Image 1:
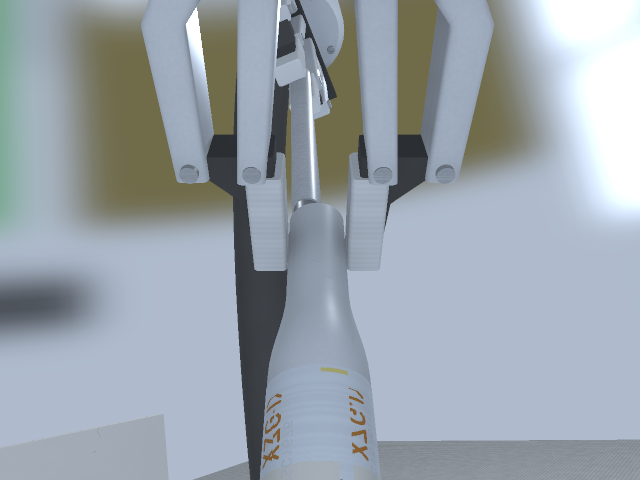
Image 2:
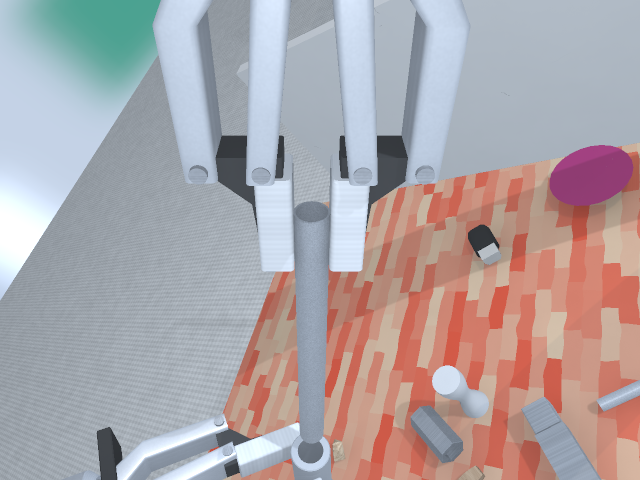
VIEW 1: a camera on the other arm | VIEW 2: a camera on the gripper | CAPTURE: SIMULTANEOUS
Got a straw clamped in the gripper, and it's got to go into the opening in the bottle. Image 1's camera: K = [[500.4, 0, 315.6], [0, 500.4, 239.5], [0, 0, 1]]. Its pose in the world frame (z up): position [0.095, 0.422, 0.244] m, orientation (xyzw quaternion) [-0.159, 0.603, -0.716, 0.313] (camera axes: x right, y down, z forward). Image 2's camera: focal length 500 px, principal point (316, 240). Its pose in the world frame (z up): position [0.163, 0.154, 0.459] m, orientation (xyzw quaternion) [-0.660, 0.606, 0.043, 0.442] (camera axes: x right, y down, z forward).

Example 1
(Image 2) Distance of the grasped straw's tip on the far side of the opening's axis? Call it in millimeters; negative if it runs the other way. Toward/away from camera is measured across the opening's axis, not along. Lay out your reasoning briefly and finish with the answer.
Image 2: leading end at (311, 432), opening at (310, 450)
Image 1: leading end at (306, 210), opening at (316, 223)
Let g be the gap along the axis, d the offset away from image 2's camera, and s the offset to the right in image 2
s ≈ 1.2 mm
In image 2 it looks 7.0 mm out along the axis: 0.41 g + 0.91 d - 0.01 s = 7.0
In image 1 it looks 4.3 mm out along the axis: 0.66 g - 0.21 d - 0.72 s = 4.3
Solving: g = 9.0 mm, d = 3.7 mm
Final answer: 3.7
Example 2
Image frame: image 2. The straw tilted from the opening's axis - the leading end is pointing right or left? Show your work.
Leading end at (311, 432)
50 mm back along its center line: (311, 358)
If it were straight, that would be at (306, 365)
The difference has a component of 6.1 px right
At about 2.85 px/mm, that's 6.1 / 2.85 = 2.1 mm
Its rear end leans asin(2.1 / 50) = 2° that way, so its leading end points left
Final answer: left
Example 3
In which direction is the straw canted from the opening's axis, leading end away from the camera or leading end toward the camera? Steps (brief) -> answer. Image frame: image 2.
If it were straight, the straw would be seen about 26° from end-on
It's seen about 29° from end-on
Its rear end leans 29 - 26 = 3° away from the camera, so its leading end points toward the camera
Final answer: toward
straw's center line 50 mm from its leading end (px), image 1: (303, 137)
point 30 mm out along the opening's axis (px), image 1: (315, 168)
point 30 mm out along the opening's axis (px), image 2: (307, 416)
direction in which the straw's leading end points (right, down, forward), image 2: [-0.01, 0.76, 0.65]
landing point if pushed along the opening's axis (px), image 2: (312, 441)
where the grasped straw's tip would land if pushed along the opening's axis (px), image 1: (306, 228)
